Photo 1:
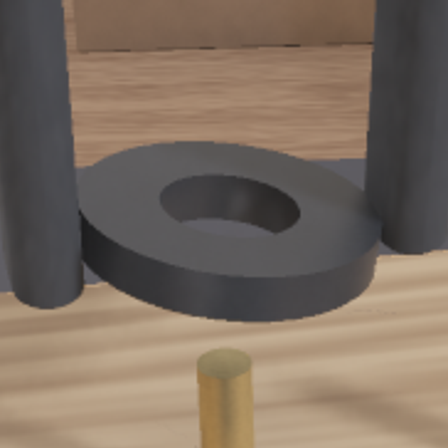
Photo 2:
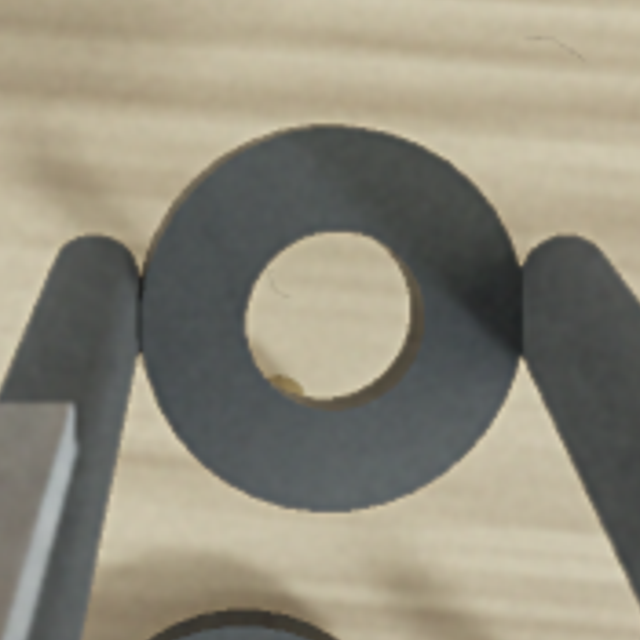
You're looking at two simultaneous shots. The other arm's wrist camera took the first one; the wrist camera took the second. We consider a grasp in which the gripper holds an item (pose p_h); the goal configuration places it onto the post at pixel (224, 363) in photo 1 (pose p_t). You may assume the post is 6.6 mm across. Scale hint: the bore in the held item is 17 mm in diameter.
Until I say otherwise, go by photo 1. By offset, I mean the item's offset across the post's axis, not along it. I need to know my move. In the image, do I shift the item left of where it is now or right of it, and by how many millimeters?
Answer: Left of it, 0.6 mm
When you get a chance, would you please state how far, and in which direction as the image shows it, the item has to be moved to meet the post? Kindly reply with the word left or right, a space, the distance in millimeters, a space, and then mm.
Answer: left 0.6 mm
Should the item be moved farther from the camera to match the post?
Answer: No
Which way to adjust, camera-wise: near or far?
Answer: Near.
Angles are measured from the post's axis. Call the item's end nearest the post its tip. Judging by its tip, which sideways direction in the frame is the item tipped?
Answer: Left
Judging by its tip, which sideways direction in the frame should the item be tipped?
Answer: Right
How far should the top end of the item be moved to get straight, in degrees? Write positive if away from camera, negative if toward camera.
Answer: -3°
